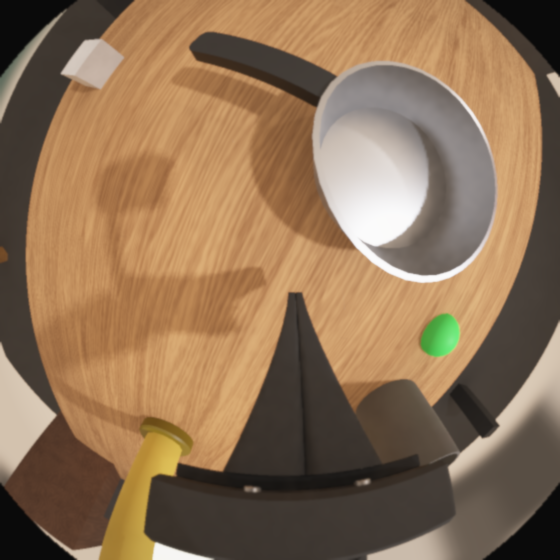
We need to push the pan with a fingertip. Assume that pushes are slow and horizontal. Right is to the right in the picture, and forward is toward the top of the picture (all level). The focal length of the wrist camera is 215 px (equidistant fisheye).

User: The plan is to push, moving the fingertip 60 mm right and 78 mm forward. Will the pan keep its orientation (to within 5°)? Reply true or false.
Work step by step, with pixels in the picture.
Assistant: The push goes from (294, 299) to (388, 183).
In the picture, it goes mostly up.
The center of mass is at (397, 165). Projected to the push's height, it's at (408, 161).
The push's line passes through the center of mass.
Pushing up, through the center of mass, slides it with almost no turn.
Answer: true
